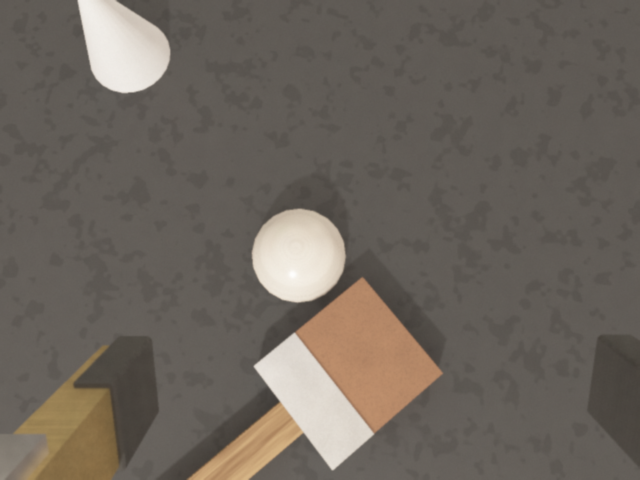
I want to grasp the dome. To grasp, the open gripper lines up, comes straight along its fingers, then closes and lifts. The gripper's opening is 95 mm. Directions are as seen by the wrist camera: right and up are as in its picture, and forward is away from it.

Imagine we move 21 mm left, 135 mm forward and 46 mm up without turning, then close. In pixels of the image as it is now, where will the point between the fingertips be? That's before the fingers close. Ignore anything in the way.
(300, 207)

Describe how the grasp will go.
It slips out as the fingers close.

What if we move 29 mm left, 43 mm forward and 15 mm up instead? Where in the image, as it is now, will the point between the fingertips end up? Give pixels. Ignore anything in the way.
(263, 287)

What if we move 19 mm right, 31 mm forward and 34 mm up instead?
(428, 223)

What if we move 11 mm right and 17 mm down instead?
(422, 453)

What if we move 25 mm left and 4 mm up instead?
(260, 356)

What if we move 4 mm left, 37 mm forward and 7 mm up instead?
(346, 314)

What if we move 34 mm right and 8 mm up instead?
(526, 338)

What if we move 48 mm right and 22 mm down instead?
(593, 477)
